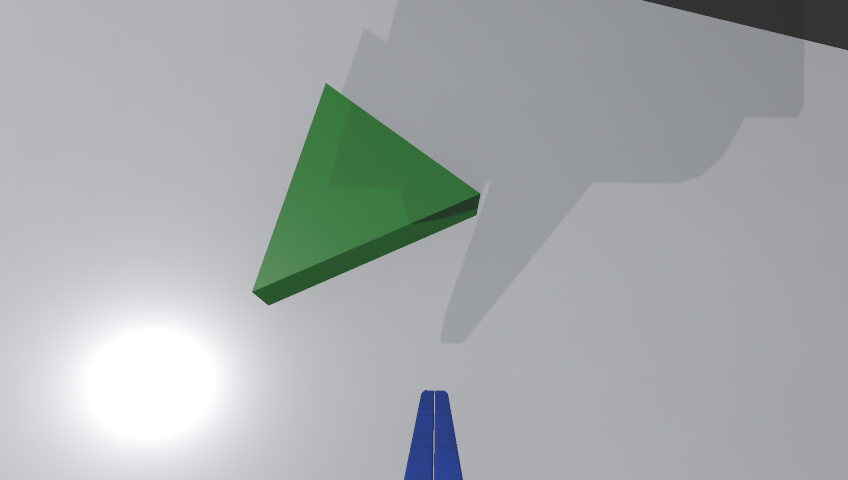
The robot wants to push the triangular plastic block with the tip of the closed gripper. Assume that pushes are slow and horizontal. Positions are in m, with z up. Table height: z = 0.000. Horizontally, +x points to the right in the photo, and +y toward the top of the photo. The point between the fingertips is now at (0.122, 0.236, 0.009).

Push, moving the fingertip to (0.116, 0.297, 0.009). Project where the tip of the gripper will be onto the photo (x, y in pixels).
(413, 187)

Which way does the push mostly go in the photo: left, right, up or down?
up

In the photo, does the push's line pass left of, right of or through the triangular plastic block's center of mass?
Right of it

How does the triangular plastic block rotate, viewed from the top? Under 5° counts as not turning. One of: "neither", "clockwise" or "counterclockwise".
counterclockwise

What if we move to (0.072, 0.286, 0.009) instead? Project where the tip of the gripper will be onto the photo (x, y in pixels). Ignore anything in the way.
(266, 222)
